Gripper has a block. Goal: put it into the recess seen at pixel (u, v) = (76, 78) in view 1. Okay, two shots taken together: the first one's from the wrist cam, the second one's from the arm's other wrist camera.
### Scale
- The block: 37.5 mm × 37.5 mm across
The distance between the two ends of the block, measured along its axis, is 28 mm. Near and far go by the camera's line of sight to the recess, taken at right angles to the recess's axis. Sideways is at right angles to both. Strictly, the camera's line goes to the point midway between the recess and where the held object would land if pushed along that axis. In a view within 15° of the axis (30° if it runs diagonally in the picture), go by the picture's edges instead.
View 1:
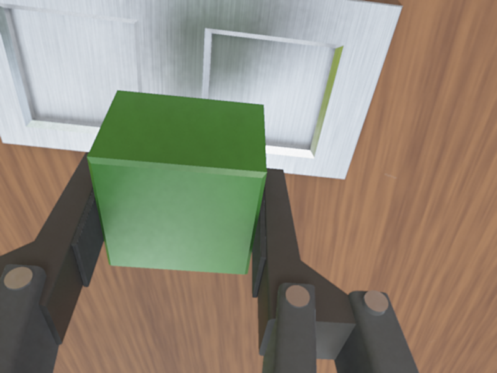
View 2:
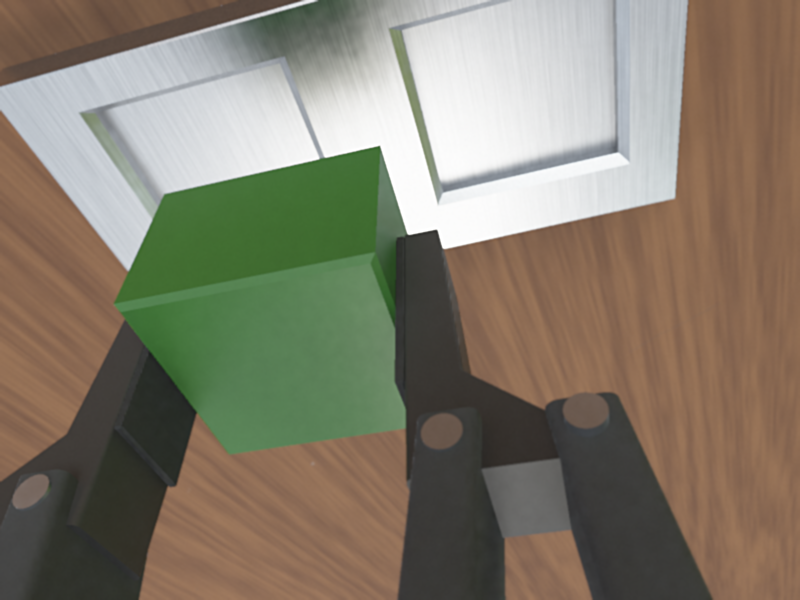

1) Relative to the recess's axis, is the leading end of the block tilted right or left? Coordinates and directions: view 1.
left
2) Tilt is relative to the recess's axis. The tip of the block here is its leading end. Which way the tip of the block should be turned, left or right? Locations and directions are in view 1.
It should be turned to the right.
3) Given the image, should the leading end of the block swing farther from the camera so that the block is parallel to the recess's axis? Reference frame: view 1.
yes
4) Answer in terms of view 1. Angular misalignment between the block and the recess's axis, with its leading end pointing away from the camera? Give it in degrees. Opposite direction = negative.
-3
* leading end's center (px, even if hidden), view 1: (190,152)
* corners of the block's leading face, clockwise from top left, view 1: (122,91), (260,105), (245,200), (133,190)
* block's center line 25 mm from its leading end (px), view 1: (180,216)
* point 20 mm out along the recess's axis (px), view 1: (54,106)
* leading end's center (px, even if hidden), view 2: (309,253)
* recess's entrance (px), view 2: (520,101)
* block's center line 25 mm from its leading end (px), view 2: (292,356)
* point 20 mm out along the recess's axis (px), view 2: (538,157)
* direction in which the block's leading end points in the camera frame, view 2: [0.00, -0.69, 0.73]
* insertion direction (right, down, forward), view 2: [-0.04, -0.73, 0.68]
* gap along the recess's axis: 34.3 mm
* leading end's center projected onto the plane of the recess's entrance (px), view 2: (317,145)
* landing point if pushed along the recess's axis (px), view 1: (203,96)
